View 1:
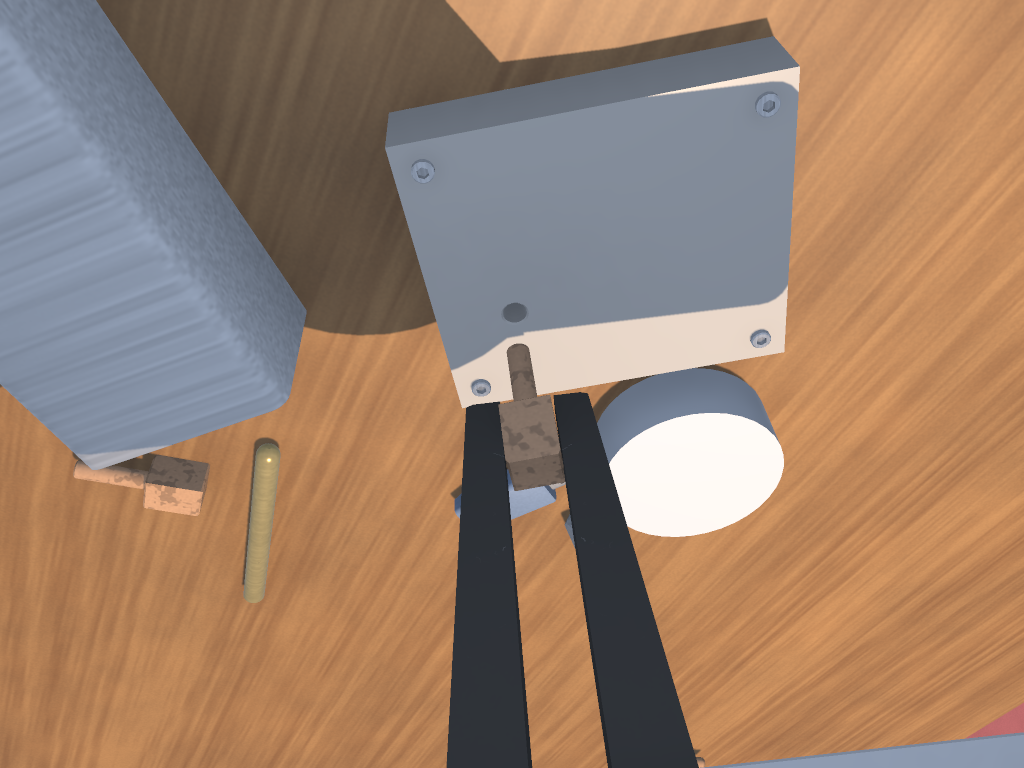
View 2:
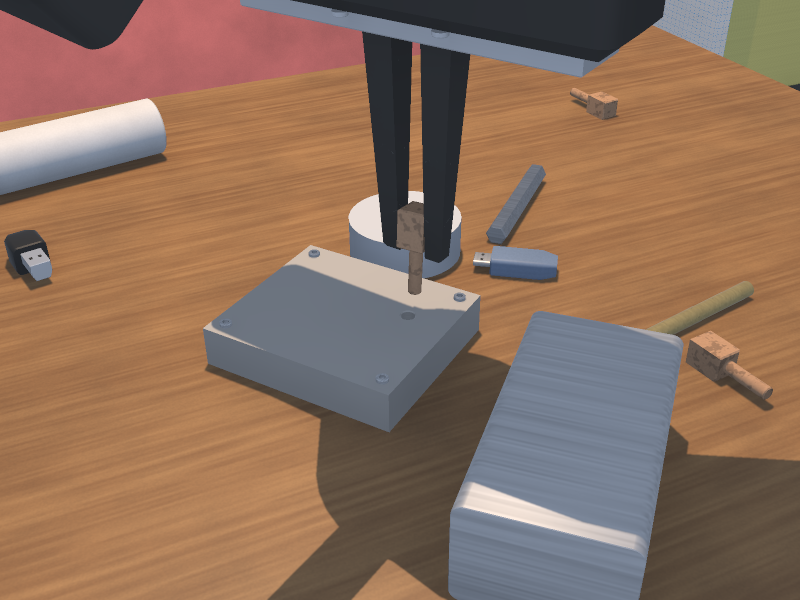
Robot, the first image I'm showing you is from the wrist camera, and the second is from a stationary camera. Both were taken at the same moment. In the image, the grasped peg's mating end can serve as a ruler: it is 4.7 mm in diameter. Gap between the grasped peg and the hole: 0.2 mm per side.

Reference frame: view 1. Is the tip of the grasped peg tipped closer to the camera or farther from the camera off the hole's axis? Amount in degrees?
6.3 degrees closer
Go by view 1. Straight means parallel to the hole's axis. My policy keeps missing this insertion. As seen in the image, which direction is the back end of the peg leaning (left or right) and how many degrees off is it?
Right, 1.8 degrees
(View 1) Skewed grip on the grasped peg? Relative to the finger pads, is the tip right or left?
Left
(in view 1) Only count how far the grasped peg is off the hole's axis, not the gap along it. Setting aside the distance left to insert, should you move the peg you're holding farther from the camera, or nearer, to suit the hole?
Nearer
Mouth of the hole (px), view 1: (514, 313)
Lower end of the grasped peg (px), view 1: (517, 350)
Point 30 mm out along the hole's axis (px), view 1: (526, 412)
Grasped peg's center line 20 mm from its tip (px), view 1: (529, 425)
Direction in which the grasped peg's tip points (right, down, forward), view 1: [-0.11, -0.73, 0.67]
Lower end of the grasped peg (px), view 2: (414, 292)
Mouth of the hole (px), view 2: (408, 315)
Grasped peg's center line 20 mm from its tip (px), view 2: (416, 238)
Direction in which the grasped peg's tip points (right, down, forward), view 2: [-0.03, 0.89, 0.46]
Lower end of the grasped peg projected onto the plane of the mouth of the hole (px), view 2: (414, 310)
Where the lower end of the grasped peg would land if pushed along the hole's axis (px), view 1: (515, 327)
